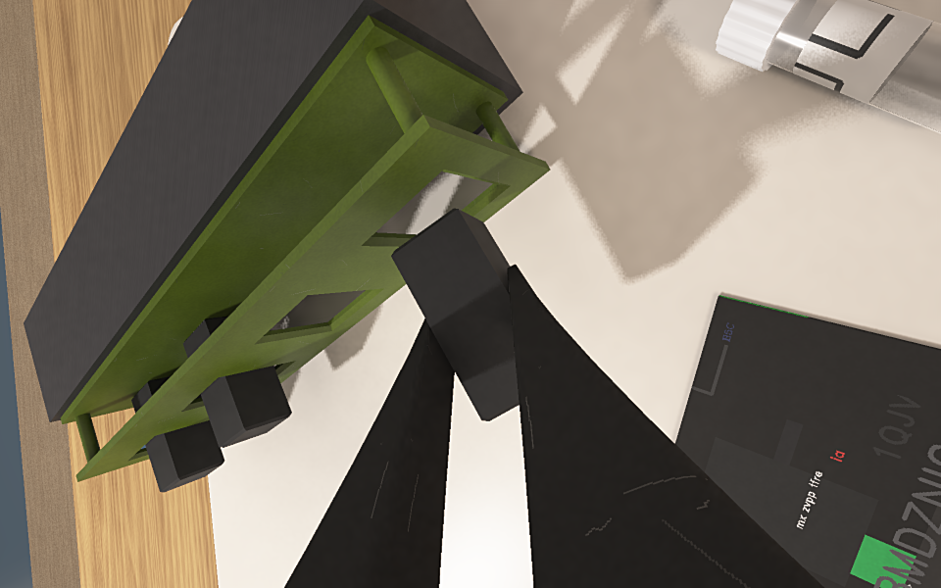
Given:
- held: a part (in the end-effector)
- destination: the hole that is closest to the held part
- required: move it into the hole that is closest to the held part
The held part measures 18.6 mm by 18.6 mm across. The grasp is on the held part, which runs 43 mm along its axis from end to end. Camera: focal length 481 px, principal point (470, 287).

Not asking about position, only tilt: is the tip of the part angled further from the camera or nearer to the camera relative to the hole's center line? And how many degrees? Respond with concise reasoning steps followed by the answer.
If it were straight, the part would be seen about 69° from end-on
It's seen about 72° from end-on
Its rear end leans 72 - 69 = 3° further from the camera, so its tip points nearer to the camera
Answer: Nearer, 3°

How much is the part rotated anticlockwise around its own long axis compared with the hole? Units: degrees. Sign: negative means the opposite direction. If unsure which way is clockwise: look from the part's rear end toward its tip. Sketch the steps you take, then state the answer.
Across its tip, its midline runs from (410, 253) to (466, 214)
Matched to the hole, that would run from (415, 254) to (462, 213)
So it's rolled about 15° clockwise
Answer: -15

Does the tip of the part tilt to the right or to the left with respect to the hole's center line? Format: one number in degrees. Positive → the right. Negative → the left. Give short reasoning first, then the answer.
Tip at (437, 234)
30 mm back along its center line: (501, 345)
If it were straight, that would be at (496, 347)
The difference has a component of 5.8 px to the right
At about 4.47 px/mm, that's 5.8 / 4.47 = 1.3 mm
Its rear end leans asin(1.3 / 30) = 2° that way, so its tip points to the left
Answer: -2

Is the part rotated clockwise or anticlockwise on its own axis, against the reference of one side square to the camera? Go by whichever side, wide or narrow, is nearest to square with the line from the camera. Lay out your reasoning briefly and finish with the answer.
Across its tip, its midline runs from (410, 253) to (466, 214)
Square to the camera, that would run from (407, 252) to (468, 217)
So it's rolled about 16° anticlockwise
Answer: Anticlockwise

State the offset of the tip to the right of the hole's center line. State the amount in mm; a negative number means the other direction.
-2.5

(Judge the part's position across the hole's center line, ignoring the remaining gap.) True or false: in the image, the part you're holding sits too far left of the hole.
True

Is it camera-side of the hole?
Yes.

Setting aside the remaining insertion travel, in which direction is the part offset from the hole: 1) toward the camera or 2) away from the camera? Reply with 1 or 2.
1
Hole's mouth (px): (438, 214)
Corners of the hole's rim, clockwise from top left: (371, 241), (443, 176), (501, 189), (435, 243)
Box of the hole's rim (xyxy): [371, 176, 501, 243]
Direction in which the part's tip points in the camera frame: [-0.49, -0.85, 0.19]
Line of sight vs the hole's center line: 67°
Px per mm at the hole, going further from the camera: 1.6
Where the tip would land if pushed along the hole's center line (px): (425, 210)
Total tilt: 4°
